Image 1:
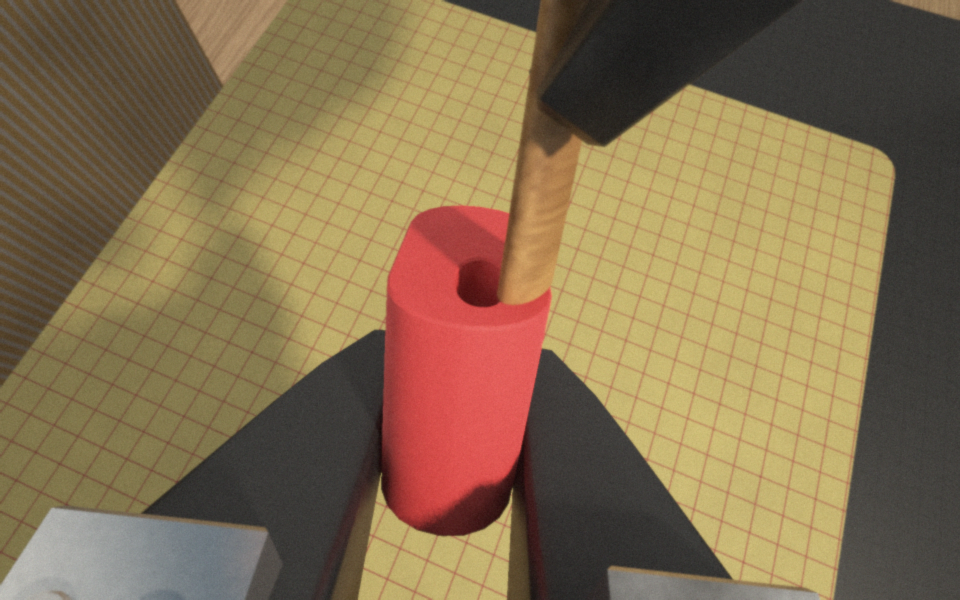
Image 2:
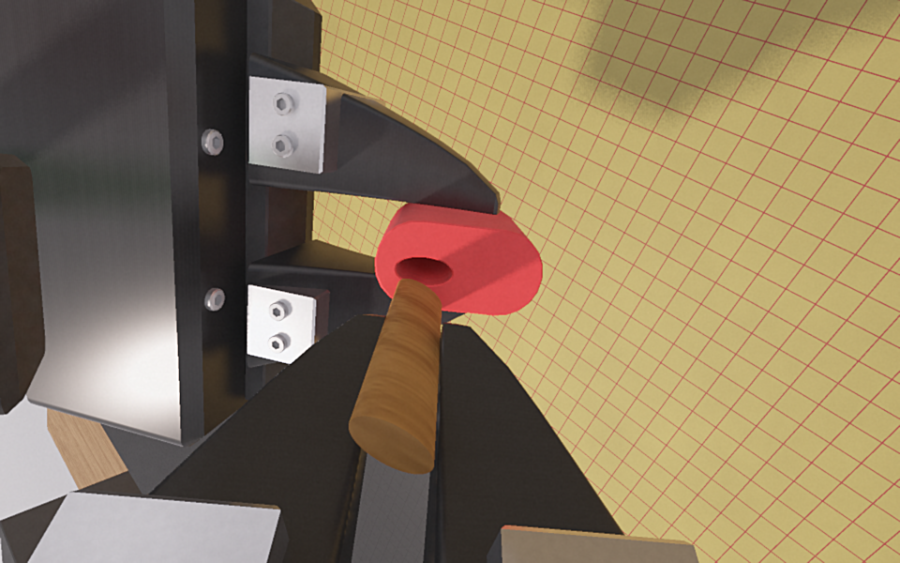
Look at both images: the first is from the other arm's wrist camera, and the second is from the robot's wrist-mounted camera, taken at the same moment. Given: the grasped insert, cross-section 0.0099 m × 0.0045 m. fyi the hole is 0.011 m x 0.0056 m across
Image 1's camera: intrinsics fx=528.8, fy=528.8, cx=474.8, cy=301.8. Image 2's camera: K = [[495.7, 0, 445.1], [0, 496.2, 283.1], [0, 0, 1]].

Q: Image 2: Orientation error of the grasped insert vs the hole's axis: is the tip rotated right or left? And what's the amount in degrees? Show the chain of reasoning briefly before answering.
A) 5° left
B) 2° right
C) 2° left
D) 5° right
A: Tip at [420, 295]
30 mm back along its center line: [407, 364]
If it were straight, that would be at [413, 365]
The difference has a component of 6.4 px left
At about 7.35 px/mm, that's 6.4 / 7.35 = 0.9 mm
Its rear end leans asin(0.9 / 30) = 2° that way, so its tip points right
Answer: B
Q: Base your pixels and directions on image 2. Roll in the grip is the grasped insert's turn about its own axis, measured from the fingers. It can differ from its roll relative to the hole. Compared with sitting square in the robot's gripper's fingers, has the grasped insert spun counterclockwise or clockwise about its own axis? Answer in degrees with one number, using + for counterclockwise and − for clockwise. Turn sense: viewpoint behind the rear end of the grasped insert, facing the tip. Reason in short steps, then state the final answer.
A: Across its tip, its midline runs from [399, 281] to [440, 308]
Square in the fingers, that would run from [395, 292] to [444, 298]
So it's rolled about 28° clockwise
Answer: -28
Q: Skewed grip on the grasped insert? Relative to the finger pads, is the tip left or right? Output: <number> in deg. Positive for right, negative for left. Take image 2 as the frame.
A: +2
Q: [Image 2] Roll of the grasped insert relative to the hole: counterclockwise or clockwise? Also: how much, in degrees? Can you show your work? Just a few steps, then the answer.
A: Across its tip, its midline runs from [399, 281] to [440, 308]
Matched to the hole, that would run from [395, 292] to [444, 298]
So it's rolled about 28° clockwise
Answer: 28° clockwise
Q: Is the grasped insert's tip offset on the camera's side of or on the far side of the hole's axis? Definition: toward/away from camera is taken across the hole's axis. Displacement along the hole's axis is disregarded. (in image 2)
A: Far side
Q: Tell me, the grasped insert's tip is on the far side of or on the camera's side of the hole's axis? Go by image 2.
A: Far side
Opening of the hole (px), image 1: [481, 280]
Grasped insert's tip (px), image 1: [526, 284]
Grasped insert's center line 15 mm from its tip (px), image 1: [552, 141]
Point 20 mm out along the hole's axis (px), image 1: [507, 78]
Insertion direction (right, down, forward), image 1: [-0.11, 0.86, 0.50]
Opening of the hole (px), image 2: [424, 271]
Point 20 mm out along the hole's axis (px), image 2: [421, 307]
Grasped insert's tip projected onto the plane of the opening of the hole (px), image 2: [420, 294]
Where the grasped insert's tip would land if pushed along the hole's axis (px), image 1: [525, 286]
